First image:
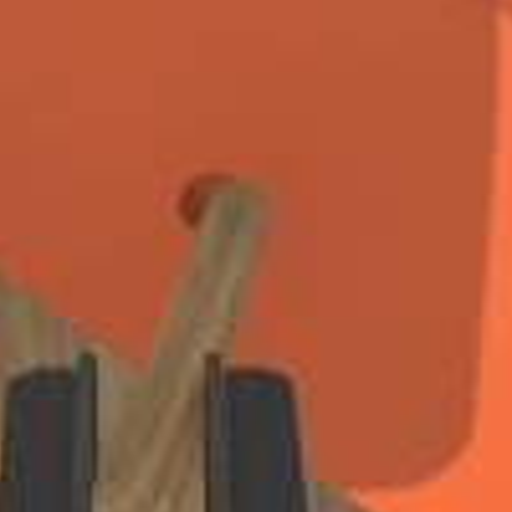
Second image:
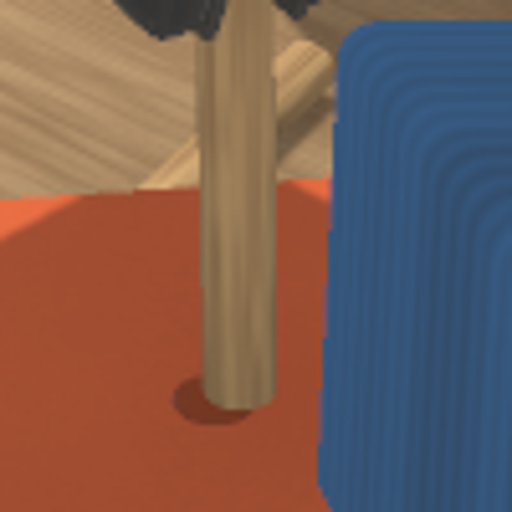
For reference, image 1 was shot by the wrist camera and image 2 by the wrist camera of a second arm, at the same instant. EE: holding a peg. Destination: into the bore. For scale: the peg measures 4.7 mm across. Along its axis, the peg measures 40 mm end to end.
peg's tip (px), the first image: [238, 210]
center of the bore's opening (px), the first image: [214, 205]
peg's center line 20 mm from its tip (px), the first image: [193, 336]
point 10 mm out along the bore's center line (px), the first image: [192, 263]
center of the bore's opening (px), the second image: [214, 399]
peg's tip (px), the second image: [239, 388]
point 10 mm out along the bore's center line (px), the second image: [214, 272]
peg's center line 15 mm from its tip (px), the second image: [237, 194]
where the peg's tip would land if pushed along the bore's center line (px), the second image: [239, 390]
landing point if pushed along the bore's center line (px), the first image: [239, 209]
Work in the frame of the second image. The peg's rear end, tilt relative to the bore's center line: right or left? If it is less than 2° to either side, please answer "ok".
ok
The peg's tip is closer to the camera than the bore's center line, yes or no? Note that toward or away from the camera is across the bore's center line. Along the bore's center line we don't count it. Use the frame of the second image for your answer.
no
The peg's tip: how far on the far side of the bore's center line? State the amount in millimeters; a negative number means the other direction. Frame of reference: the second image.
1
